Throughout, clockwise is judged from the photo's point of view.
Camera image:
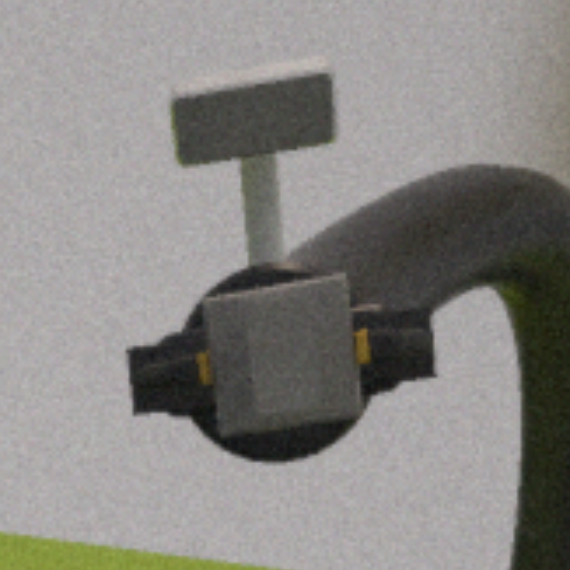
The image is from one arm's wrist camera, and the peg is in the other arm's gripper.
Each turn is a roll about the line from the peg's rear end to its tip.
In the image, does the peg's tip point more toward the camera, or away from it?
Toward
